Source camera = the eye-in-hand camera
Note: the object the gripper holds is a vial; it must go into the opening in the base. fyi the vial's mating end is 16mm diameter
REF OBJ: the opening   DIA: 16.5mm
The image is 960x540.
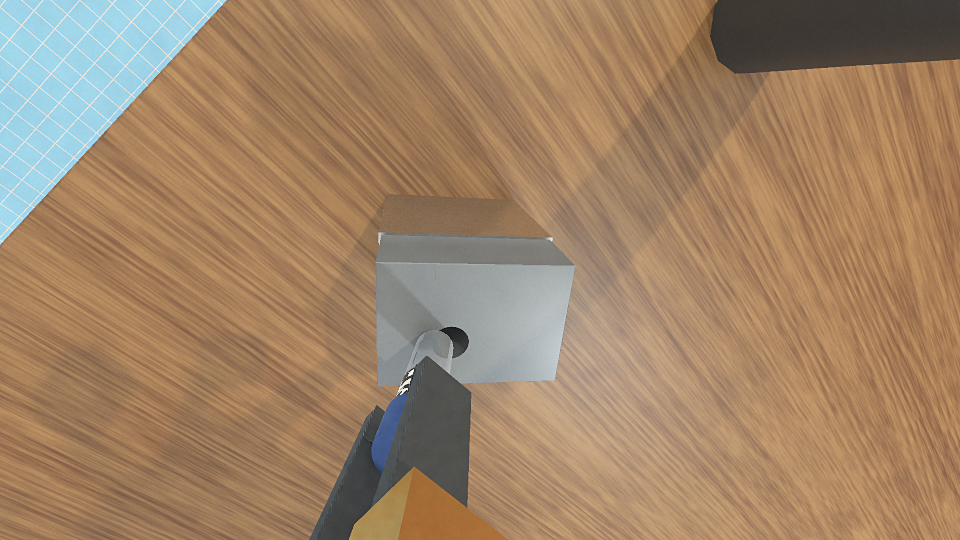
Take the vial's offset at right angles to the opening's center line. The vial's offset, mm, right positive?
-7 mm

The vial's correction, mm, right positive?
7 mm

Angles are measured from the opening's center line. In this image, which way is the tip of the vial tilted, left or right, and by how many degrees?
Right, 8 degrees

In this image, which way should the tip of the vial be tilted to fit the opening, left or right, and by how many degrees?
Left, 8 degrees

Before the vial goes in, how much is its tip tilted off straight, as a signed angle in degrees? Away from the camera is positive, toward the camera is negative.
+10°

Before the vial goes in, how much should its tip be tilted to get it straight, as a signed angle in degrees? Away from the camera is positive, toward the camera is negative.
-10°

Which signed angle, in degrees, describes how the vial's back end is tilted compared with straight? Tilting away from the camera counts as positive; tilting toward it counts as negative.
-10°

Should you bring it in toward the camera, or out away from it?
Out away from it
